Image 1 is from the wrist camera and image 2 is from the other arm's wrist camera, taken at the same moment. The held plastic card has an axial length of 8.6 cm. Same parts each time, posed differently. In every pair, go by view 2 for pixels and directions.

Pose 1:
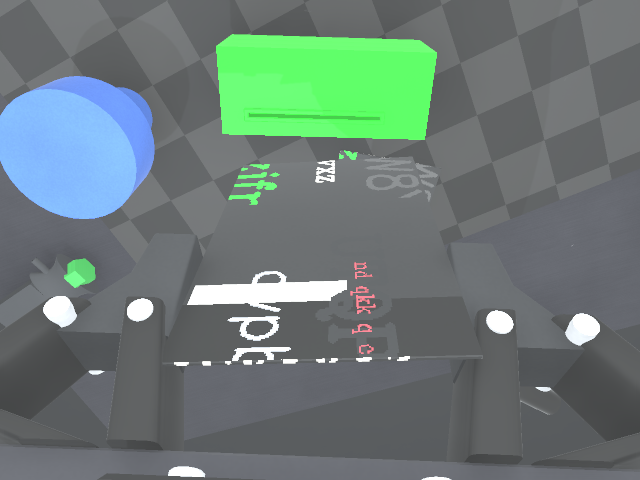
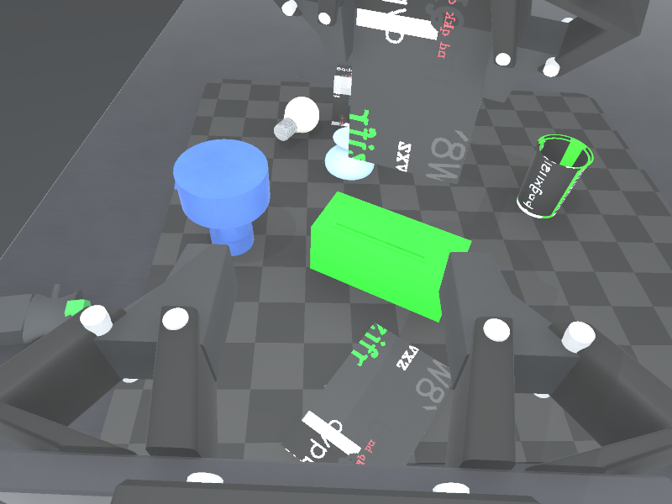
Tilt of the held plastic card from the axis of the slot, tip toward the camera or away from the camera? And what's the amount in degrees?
away, 1 deg

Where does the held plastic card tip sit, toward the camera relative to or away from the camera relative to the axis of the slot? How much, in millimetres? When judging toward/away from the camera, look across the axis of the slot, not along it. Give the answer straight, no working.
toward, 1 mm

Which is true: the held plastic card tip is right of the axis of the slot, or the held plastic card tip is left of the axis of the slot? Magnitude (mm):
right, 4 mm

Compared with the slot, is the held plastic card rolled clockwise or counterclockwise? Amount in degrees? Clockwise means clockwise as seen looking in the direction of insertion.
counterclockwise, 5 deg

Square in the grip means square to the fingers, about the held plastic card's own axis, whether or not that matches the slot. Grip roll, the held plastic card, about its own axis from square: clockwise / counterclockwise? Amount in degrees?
counterclockwise, 5 deg

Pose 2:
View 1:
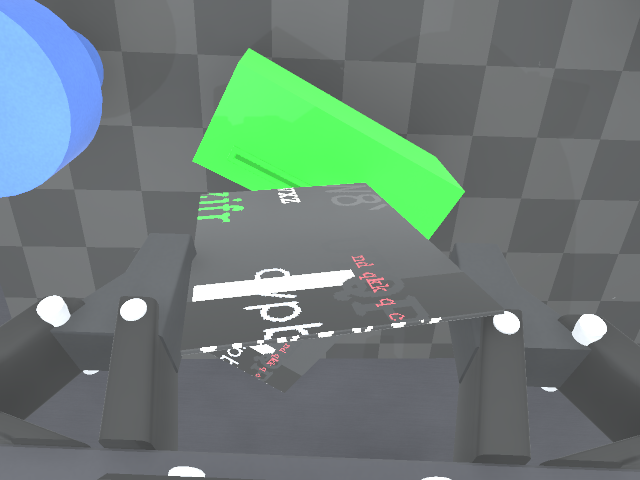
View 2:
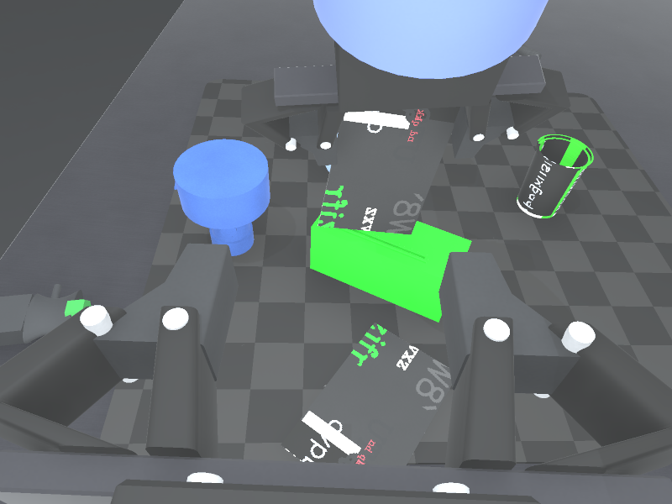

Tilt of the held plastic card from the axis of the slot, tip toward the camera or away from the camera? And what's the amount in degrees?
toward, 8 deg

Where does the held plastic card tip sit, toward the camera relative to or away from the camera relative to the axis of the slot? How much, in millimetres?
away, 1 mm

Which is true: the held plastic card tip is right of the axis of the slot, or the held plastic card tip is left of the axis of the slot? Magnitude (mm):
left, 8 mm

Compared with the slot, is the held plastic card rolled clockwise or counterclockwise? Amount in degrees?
counterclockwise, 30 deg

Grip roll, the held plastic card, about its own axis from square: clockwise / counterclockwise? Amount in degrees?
counterclockwise, 2 deg
